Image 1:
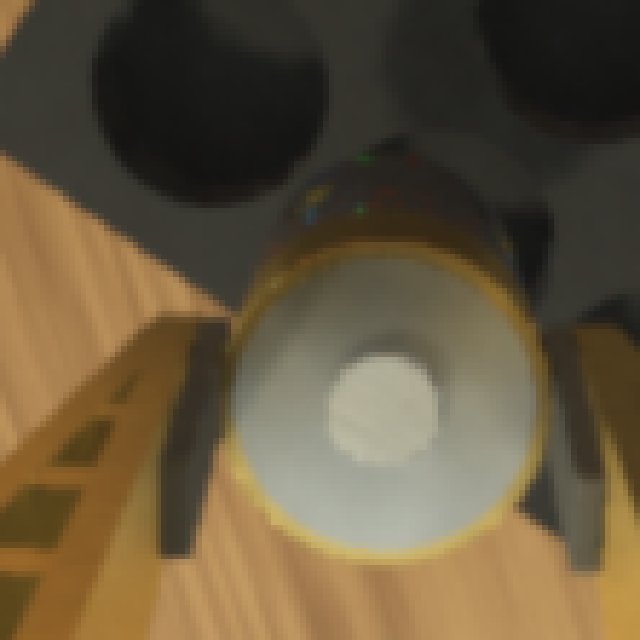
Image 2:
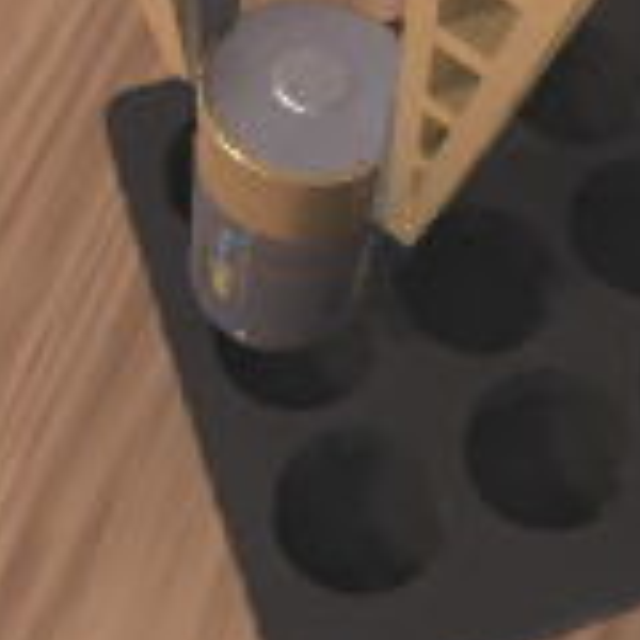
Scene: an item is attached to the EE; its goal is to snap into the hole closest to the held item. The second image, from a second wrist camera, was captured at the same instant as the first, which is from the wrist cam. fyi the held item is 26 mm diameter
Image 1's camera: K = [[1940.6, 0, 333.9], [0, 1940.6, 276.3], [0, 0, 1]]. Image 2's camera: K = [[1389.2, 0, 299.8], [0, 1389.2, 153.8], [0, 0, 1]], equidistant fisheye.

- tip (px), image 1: (387, 278)
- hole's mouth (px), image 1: (435, 247)
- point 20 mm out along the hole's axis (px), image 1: (426, 291)
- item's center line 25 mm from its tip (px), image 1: (386, 333)
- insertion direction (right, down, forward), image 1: [0.10, -0.24, 0.97]
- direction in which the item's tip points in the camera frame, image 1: [0.03, -0.20, 0.98]
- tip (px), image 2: (278, 269)
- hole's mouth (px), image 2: (297, 331)
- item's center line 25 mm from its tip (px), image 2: (292, 187)
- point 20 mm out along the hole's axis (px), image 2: (299, 276)
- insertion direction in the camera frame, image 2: [-0.01, 0.51, 0.86]
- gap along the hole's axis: 17 mm
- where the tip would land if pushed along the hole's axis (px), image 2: (278, 315)
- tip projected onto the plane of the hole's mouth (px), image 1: (398, 243)
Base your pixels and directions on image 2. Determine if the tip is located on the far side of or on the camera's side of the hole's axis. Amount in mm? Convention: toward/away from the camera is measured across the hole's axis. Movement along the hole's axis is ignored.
3 mm to the far side
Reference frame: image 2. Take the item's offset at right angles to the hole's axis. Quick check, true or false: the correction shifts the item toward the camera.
True
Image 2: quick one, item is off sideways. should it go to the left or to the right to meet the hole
to the right
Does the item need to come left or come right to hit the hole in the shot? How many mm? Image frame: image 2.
Right, 3 mm
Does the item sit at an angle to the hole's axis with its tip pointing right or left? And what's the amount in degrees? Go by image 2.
4° left
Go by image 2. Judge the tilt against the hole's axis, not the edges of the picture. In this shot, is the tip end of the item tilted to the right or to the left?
It's tilted to the left.
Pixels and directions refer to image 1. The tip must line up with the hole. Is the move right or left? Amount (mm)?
4 mm right
